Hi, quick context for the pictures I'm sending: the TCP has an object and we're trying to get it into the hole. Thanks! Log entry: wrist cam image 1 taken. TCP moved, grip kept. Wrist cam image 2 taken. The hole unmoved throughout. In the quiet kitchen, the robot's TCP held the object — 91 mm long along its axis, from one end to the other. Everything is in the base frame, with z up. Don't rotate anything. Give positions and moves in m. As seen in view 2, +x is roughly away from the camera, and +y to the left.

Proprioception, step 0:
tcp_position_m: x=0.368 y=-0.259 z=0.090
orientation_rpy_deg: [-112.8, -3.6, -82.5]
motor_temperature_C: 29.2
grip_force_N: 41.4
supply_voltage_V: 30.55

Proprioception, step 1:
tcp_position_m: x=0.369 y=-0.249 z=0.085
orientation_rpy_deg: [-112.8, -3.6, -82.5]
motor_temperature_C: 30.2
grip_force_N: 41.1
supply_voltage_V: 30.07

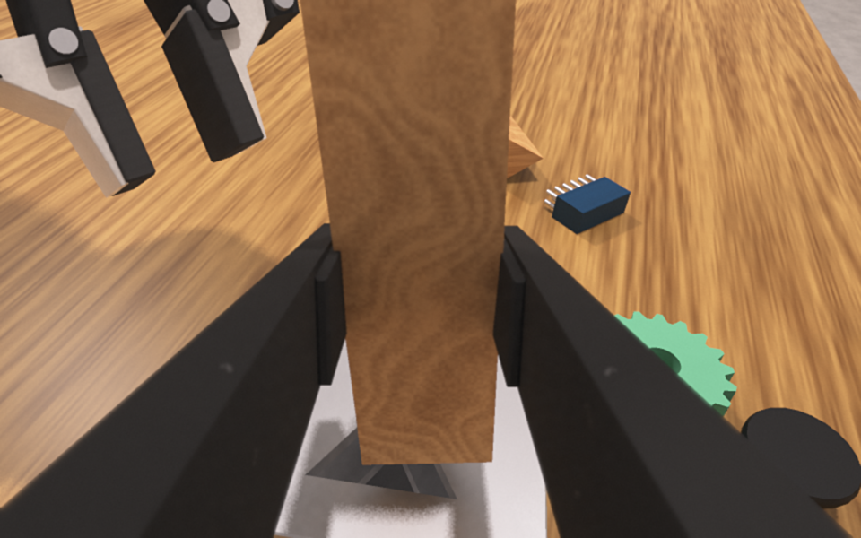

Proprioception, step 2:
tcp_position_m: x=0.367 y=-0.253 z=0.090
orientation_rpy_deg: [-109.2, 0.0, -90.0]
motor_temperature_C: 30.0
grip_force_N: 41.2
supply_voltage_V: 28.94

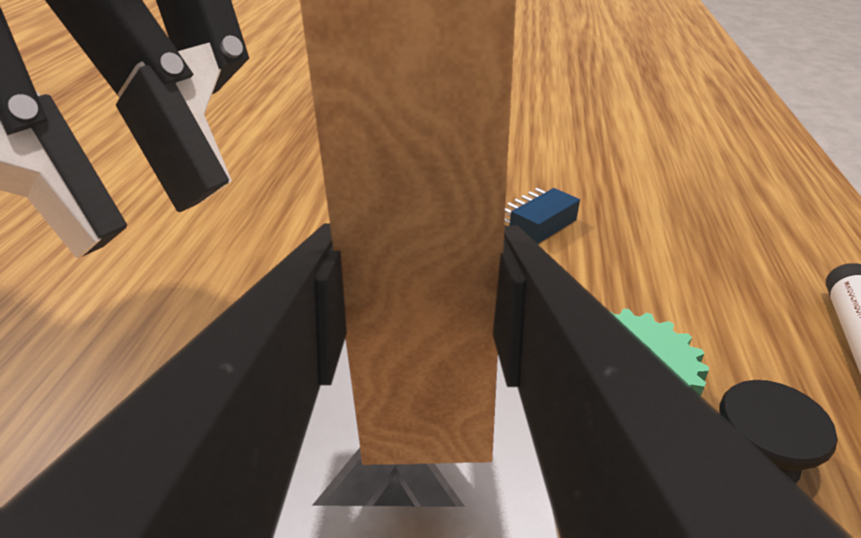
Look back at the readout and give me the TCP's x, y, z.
x=0.367 y=-0.253 z=0.090

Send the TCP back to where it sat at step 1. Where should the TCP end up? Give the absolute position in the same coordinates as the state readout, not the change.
x=0.369 y=-0.249 z=0.085

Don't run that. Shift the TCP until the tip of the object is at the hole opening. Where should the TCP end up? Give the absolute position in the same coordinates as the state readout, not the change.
x=0.367 y=-0.246 z=0.078
